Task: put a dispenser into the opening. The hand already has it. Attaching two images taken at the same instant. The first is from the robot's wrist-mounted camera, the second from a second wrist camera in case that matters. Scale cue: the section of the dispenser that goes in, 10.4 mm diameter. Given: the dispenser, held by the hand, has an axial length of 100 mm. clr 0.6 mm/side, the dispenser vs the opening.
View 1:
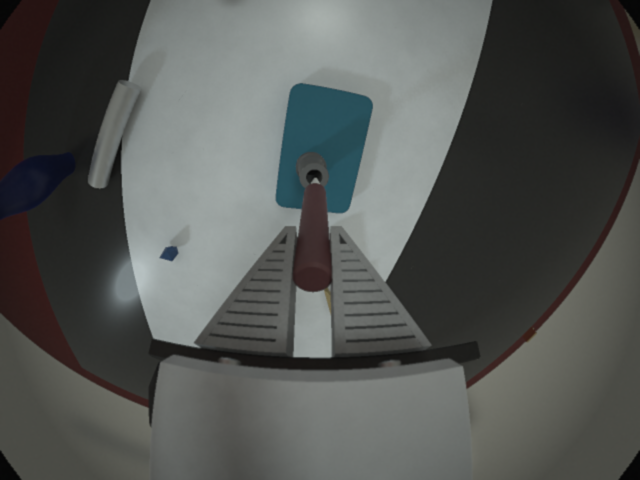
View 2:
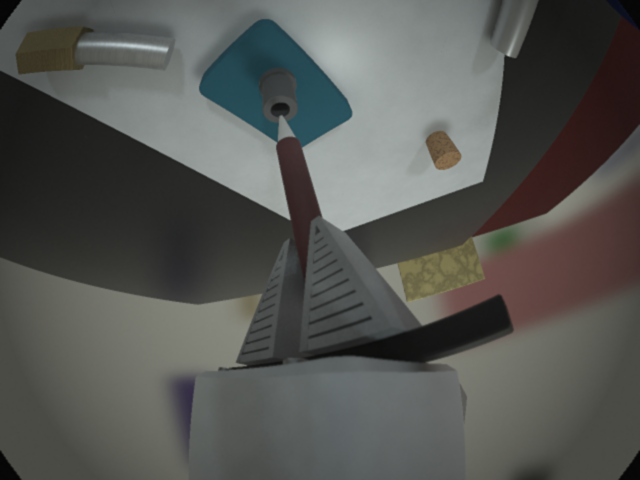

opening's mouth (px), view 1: (314, 177)
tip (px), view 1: (315, 179)
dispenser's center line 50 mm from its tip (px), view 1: (314, 210)
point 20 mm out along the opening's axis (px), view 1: (317, 186)
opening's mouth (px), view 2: (280, 110)
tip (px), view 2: (281, 116)
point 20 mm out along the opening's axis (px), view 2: (282, 132)
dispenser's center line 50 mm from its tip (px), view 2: (297, 181)
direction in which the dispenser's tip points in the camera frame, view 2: [-0.24, -0.88, 0.41]
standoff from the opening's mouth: 6.2 mm
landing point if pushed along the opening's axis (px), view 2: (280, 110)
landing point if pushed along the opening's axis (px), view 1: (314, 176)
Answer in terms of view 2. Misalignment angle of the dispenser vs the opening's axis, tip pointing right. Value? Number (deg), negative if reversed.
-3.8
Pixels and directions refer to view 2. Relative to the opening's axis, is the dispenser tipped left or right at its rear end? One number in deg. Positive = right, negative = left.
3.8
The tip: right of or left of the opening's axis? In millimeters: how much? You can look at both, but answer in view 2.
0.0 mm
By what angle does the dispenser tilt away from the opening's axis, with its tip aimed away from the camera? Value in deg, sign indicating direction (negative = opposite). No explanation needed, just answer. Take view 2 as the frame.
4.7
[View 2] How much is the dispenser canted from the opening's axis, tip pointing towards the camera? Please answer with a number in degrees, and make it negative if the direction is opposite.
-4.7
